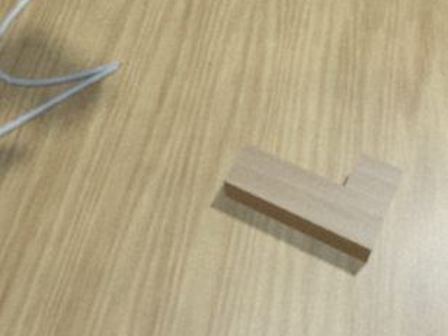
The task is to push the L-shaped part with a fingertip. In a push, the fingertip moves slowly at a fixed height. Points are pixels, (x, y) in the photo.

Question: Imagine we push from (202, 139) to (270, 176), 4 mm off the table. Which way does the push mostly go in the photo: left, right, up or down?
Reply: right

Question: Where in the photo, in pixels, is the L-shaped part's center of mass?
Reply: (319, 198)

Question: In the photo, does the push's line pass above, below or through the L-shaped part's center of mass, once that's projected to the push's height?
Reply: Through it

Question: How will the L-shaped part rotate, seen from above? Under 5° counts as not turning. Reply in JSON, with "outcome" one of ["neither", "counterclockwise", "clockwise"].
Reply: {"outcome": "neither"}
